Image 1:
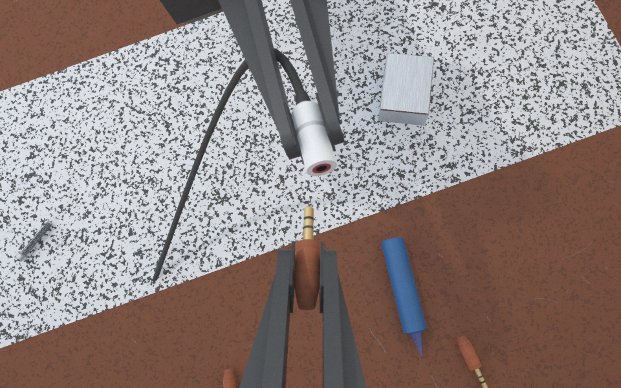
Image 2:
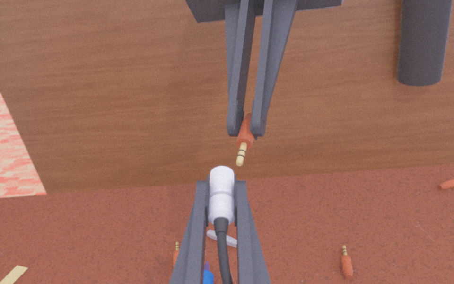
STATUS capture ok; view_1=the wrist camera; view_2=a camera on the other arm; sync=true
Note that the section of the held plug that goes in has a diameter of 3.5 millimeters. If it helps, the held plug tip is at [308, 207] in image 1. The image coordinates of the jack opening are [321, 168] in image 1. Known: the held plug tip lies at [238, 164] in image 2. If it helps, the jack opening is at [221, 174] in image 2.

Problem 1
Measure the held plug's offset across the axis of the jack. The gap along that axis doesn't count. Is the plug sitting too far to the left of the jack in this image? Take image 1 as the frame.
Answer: Yes
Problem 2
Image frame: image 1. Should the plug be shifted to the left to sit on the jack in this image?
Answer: No
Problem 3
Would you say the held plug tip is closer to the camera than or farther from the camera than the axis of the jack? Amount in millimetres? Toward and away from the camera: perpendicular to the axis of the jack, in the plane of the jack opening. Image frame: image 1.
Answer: Farther, 5 mm
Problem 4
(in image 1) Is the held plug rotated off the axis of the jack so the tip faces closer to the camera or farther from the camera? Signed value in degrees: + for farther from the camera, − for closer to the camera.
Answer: 7
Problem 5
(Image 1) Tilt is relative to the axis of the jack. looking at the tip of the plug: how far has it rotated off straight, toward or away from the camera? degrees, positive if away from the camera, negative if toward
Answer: +7°
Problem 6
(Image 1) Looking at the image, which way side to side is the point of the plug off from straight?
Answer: Right
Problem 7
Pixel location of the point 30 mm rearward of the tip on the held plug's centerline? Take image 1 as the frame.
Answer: [306, 289]
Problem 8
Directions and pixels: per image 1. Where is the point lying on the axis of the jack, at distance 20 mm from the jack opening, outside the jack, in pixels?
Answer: [335, 219]
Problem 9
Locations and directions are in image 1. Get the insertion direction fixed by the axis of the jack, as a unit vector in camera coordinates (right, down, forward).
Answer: [-0.23, -0.89, 0.41]
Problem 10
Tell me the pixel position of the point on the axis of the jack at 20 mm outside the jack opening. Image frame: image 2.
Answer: [222, 146]
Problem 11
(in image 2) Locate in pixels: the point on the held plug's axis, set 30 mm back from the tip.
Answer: [249, 123]
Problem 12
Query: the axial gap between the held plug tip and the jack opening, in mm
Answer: 11 mm
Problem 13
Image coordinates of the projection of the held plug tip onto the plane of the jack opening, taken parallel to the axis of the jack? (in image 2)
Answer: [239, 180]
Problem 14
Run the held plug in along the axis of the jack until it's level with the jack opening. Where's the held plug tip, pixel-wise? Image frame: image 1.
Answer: [301, 180]
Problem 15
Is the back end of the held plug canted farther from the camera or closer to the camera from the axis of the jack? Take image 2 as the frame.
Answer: Closer
